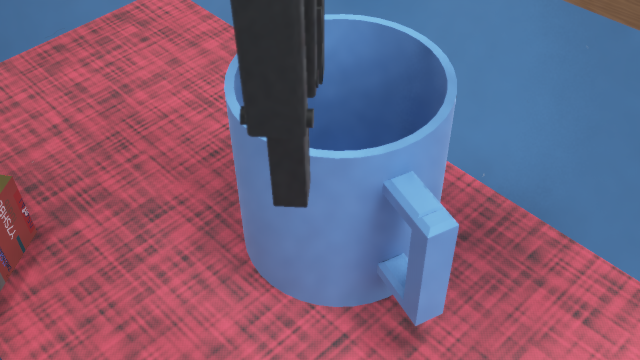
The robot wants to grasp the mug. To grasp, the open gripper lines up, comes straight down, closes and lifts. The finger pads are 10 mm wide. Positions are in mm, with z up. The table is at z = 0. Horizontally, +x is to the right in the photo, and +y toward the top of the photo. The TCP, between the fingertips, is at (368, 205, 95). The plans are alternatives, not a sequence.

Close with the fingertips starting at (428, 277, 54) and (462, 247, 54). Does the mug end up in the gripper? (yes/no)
no

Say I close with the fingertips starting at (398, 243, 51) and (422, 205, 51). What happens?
It's held firmly, and lifts cleanly.

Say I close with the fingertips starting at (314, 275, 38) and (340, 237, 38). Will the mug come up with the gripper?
No.

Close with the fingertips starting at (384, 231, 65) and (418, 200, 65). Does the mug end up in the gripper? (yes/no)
yes
